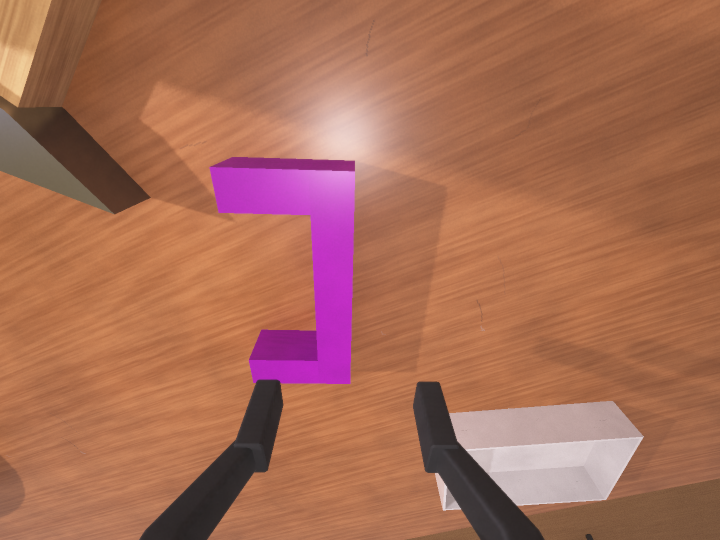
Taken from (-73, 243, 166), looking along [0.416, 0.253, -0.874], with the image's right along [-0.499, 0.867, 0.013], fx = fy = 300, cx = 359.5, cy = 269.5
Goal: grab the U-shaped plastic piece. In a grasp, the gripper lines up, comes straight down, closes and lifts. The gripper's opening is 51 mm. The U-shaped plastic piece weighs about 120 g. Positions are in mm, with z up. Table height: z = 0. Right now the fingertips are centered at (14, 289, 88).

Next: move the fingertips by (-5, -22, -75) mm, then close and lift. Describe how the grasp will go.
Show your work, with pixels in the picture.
Open fingertips: (278, 265) and (366, 267)
Their height above the table: 13 mm
Way in: clear.
The fingers overlap it by 15 mm from their tips.
Width at the pads: 21 mm
Once gripped, the pads press on it head-on.
Weight: about 120 g
Center of mass: (314, 284), 16 mm horizontally from the middle of where it's gripped
The pads can hold that.
Answer: It's held firmly, and lifts cleanly.

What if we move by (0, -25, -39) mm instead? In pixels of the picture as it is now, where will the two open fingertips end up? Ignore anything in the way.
(250, 305) and (357, 307)

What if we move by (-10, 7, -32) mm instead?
(319, 327) and (428, 329)
